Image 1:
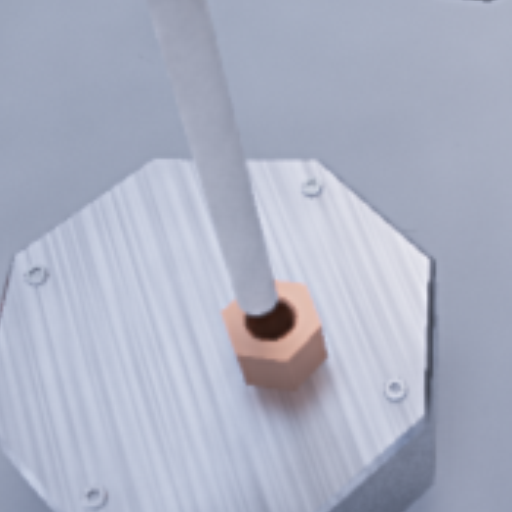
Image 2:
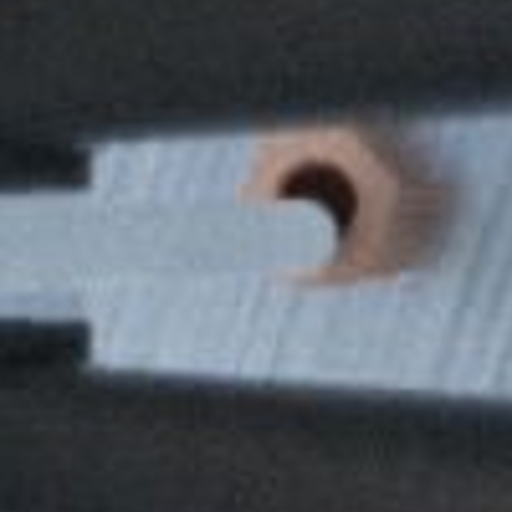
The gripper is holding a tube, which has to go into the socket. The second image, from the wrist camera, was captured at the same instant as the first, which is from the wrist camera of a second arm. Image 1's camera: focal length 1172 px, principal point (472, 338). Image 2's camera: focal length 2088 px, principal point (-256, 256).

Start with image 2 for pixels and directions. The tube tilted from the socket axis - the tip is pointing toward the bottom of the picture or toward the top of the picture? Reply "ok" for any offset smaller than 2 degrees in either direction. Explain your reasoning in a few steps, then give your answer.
Tip at (301, 236)
50 mm back along its center line: (47, 245)
If it were straight, that would be at (62, 231)
The difference has a component of 14.5 px toward the bottom of the picture
At about 12.45 px/mm, that's 14.5 / 12.45 = 1.2 mm
Its tail end leans asin(1.2 / 50) = 1° that way, so its tip points toward the top of the picture
Final answer: ok
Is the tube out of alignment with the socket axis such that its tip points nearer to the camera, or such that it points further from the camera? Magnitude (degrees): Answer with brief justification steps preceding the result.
Tip at (301, 236)
50 mm back along its center line: (47, 245)
If it were straight, that would be at (62, 231)
The difference has a component of 14.5 px further from the camera
At about 11.08 px/mm, that's 14.5 / 11.08 = 1.3 mm
Its tail end leans asin(1.3 / 50) = 1° that way, so its tip points nearer to the camera
Final answer: 1 degree nearer
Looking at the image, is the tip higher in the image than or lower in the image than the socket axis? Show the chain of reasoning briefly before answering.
Tip at (301, 236), socket at (313, 204)
Gap along the axis ≈ 3.0 mm
Pushed straight in, it lands at (313, 236)
Its miss has a component of 32.7 px toward the bottom of the picture
Scale that way ≈ 9.96 px/mm
Offset = 32.7 / 9.96 = 3.3 mm
Final answer: Lower
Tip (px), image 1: (257, 296)
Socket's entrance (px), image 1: (270, 318)
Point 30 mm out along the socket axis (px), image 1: (241, 217)
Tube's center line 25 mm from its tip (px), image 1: (232, 207)
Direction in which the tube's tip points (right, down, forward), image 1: [-0.01, 0.52, 0.86]
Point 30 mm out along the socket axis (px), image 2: (185, 197)
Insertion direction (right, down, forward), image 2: [0.60, 0.00, 0.80]
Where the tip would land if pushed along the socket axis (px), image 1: (259, 305)
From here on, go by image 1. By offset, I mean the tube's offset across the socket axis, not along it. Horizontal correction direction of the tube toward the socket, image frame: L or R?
R
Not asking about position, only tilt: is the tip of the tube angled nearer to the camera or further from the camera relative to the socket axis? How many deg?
2 degrees nearer
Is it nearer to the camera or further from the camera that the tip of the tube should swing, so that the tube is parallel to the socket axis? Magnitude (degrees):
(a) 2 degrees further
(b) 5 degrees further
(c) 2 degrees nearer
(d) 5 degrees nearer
a
